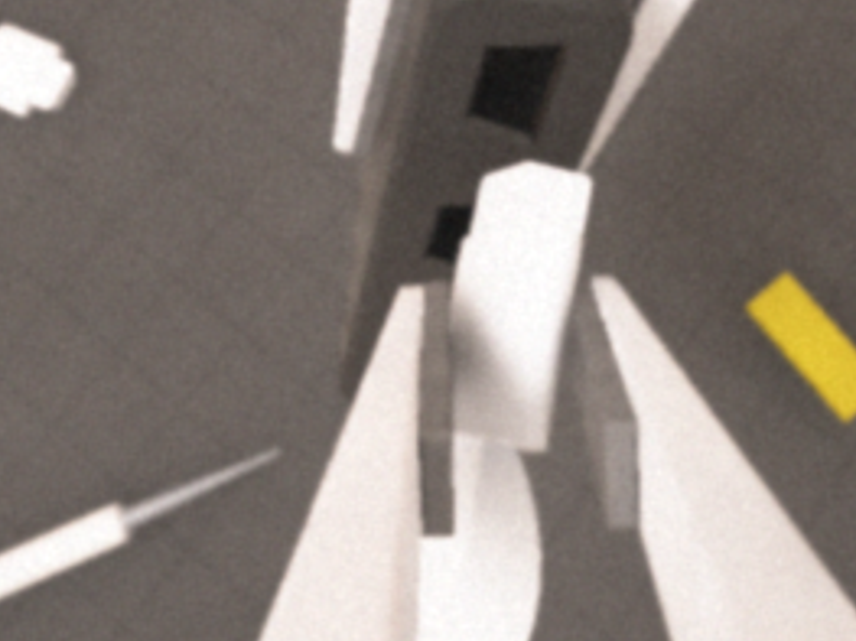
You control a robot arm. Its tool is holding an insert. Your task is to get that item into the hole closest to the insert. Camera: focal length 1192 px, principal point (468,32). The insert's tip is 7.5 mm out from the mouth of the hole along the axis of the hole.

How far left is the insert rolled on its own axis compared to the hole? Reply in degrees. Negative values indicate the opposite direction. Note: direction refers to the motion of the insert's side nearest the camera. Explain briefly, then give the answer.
Across its leading end, its midline runs from (506,169) to (557,186)
Matched to the hole, that would run from (504,171) to (559,185)
So it's rolled about 16° right
Answer: -16
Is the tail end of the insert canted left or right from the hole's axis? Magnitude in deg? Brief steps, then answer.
Leading end at (532,178)
30 mm back along its center line: (470,492)
If it were straight, that would be at (535,465)
The difference has a component of 68.1 px left
At about 11.53 px/mm, that's 68.1 / 11.53 = 5.9 mm
Its tail end leans asin(5.9 / 30) = 11° that way, so its leading end points right
Answer: 11° left
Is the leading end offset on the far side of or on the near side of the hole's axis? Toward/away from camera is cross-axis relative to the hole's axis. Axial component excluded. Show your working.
Leading end at (532,178), hole at (513,91)
Gap along the axis ≈ 7.5 mm
Pushed straight in, it lands at (531,121)
Its miss has a component of 30.0 px to the far side
Scale that way ≈ 6.48 px/mm
Offset = 30.0 / 6.48 = 4.6 mm
Answer: Far side
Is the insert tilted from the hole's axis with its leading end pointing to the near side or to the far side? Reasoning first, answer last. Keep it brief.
If it were straight, the insert would be seen about 51° from end-on
It's seen about 75° from end-on
Its tail end leans 75 - 51 = 24° to the far side, so its leading end points to the near side
Answer: Near side
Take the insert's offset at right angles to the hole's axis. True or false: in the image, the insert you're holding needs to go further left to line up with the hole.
True
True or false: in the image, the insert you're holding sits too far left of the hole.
False
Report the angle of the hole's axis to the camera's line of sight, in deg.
47
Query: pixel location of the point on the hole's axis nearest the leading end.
(513,148)
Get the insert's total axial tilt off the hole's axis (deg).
26
